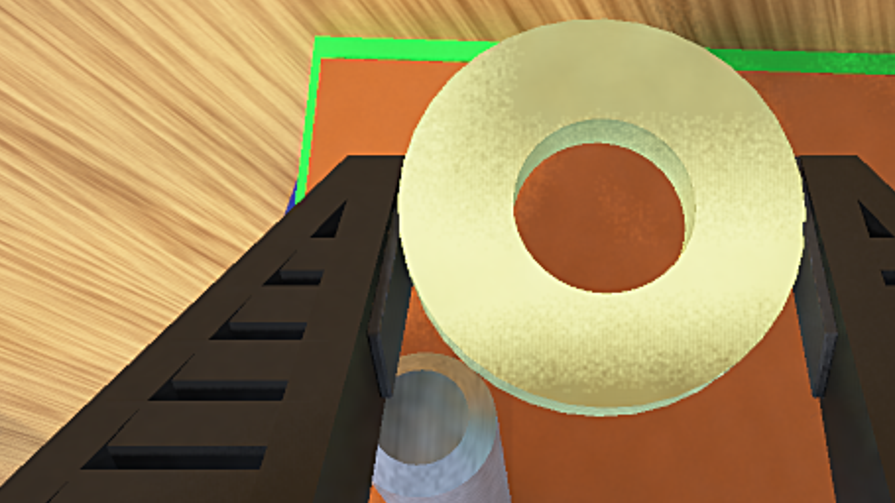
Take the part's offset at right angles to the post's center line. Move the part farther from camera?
No
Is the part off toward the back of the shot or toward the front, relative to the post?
Toward the back
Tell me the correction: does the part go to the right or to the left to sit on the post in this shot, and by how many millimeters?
To the left, 14.2 millimeters
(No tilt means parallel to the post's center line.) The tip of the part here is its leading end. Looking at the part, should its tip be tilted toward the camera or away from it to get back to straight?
toward
